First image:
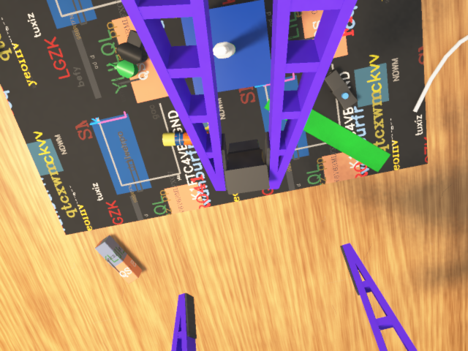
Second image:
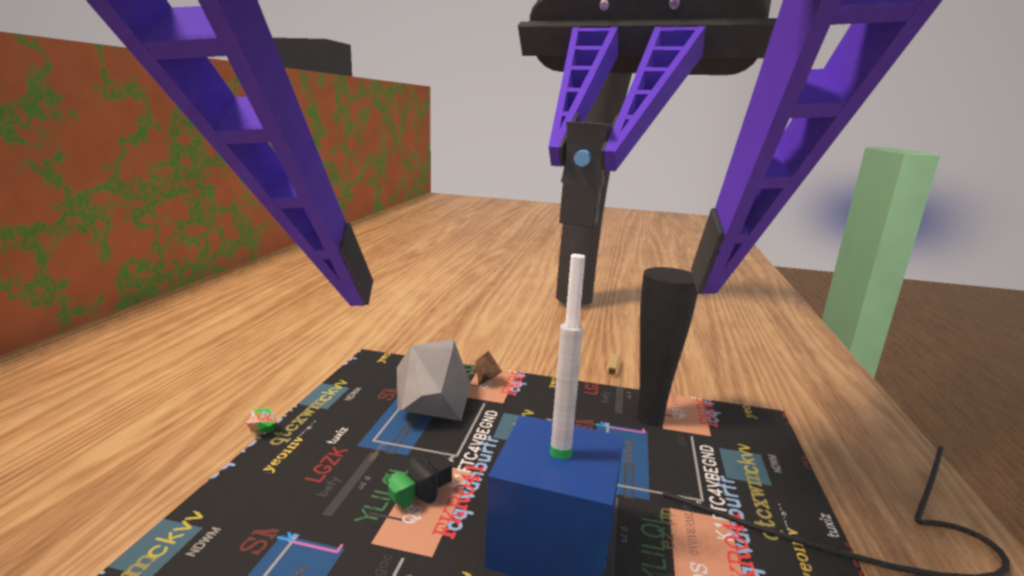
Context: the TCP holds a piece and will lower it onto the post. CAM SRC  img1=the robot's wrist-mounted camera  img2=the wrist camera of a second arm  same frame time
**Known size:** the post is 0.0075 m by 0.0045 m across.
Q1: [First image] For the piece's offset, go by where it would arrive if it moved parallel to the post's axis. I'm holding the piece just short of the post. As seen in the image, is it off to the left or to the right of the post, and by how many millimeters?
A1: To the right, 14 mm

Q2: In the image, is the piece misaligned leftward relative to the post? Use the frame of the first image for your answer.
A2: No

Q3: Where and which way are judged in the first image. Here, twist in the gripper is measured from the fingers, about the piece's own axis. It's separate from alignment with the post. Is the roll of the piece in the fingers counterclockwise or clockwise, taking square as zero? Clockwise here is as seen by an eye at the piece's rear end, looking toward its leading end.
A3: Counterclockwise

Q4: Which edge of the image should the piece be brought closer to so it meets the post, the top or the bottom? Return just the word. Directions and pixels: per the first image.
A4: top

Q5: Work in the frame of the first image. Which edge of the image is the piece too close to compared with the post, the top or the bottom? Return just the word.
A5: bottom

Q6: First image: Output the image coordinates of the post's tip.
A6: (219, 50)

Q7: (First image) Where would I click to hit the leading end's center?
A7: (244, 152)

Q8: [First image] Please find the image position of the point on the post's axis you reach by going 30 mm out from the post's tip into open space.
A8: (215, 51)

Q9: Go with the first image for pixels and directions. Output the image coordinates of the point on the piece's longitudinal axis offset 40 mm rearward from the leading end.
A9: (247, 179)

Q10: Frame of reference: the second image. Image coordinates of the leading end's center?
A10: (578, 222)

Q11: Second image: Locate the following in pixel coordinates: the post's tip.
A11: (578, 255)

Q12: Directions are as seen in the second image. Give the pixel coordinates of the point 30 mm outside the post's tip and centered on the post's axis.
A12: (583, 198)

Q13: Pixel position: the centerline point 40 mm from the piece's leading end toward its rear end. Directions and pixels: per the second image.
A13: (588, 123)

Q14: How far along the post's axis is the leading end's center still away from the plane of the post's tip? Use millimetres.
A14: 27 mm

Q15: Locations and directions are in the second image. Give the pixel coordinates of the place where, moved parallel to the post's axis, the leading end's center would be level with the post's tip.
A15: (573, 284)

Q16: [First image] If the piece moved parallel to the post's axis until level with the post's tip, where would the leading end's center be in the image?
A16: (244, 139)
